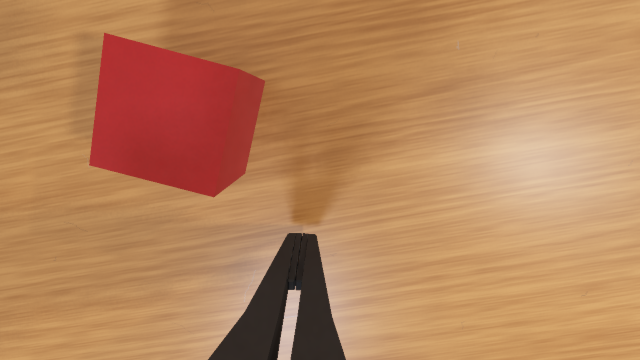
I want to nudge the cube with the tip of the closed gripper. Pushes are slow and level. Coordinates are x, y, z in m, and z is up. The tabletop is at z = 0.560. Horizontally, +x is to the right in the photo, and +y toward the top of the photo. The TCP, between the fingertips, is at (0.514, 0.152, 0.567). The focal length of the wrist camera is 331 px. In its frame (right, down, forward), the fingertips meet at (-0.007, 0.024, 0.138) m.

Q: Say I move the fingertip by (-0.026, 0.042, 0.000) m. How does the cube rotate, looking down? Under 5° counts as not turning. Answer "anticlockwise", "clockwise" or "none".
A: none

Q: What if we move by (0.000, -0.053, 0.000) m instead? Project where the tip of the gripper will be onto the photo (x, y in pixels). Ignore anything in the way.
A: (303, 348)
